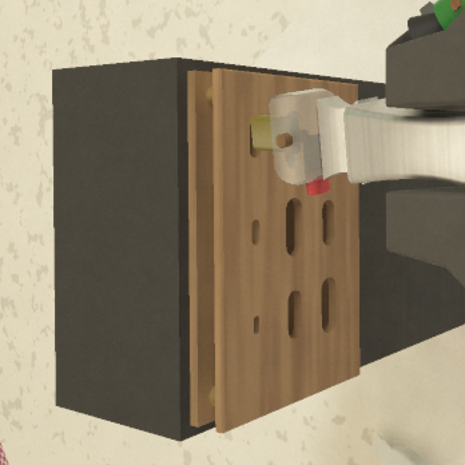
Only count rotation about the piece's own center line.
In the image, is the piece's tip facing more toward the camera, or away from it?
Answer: away

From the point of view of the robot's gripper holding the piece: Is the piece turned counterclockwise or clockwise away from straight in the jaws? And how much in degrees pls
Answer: counterclockwise, 10.1 deg

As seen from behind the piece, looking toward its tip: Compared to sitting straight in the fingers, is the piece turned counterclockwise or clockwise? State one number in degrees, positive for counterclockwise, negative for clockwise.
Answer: 10.1

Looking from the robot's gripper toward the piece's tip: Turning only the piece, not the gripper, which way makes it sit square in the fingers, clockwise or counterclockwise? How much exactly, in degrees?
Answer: clockwise, 10.1 deg
